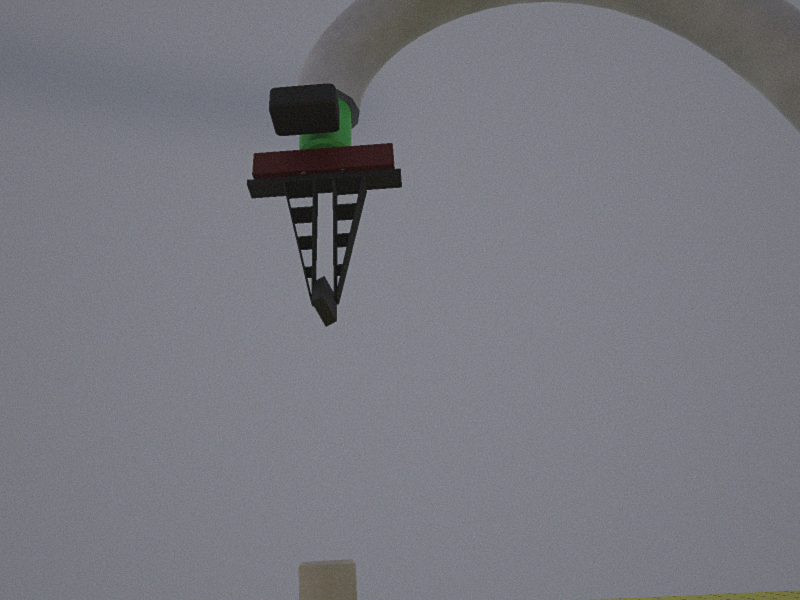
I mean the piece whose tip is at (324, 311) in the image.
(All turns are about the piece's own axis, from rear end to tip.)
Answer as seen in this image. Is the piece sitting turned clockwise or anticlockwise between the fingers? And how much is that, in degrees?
23 degrees anticlockwise
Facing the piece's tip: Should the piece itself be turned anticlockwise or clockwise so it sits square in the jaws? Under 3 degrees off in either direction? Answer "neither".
Clockwise
